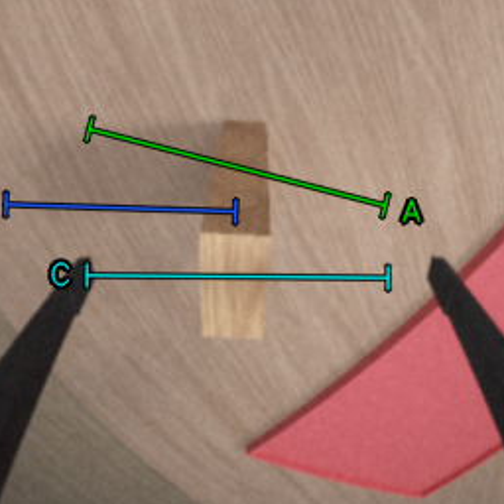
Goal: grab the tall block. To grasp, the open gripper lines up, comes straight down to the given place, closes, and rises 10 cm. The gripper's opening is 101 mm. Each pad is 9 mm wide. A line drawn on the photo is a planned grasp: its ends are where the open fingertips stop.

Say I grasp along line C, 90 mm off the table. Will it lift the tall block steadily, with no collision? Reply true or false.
true
